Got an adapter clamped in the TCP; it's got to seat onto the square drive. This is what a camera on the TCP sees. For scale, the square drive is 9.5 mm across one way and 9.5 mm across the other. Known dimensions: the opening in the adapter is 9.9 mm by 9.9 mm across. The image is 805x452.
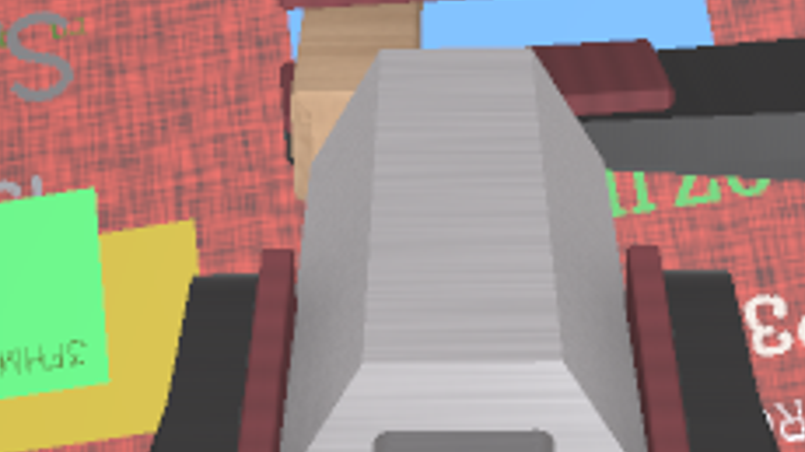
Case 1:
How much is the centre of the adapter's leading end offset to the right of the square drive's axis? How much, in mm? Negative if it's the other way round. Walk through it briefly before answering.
Leading end at (457, 161), square drive at (354, 157)
Gap along the axis ≈ 3.0 mm
Pushed straight on, it lands at (456, 140)
Its miss has a component of 102.0 px right
Scale that way ≈ 13.34 px/mm
Offset = 102.0 / 13.34 = 7.6 mm
=> 7.6
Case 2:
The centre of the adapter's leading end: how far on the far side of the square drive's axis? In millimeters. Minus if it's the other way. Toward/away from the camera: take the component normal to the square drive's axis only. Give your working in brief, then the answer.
Leading end at (457, 161), square drive at (354, 157)
Gap along the axis ≈ 3.0 mm
Pushed straight on, it lands at (456, 140)
Its miss has a component of 21.4 px to the near side
Scale that way ≈ 11.63 px/mm
Offset = 21.4 / 11.63 = 1.8 mm
=> -1.8
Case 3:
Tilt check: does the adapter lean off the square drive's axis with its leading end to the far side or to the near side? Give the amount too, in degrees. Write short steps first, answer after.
If it were straight, the adapter would be seen about 31° from end-on
It's seen about 29° from end-on
Its rear end leans 31 - 29 = 2° to the near side, so its leading end points to the far side
=> 2° to the far side
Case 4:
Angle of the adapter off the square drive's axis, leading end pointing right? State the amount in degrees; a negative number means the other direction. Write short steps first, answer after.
Leading end at (457, 161)
30 mm back along its center line: (462, 407)
If it were straight, that would be at (460, 421)
The difference has a component of 1.6 px right
At about 16.81 px/mm, that's 1.6 / 16.81 = 0.1 mm
Its rear end leans asin(0.1 / 30) = 0° that way
=> 0
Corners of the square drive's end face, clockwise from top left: (300, 112), (404, 111), (407, 202), (304, 203)
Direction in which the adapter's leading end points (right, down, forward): [0.01, -0.35, 0.94]
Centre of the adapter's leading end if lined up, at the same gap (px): (352, 178)
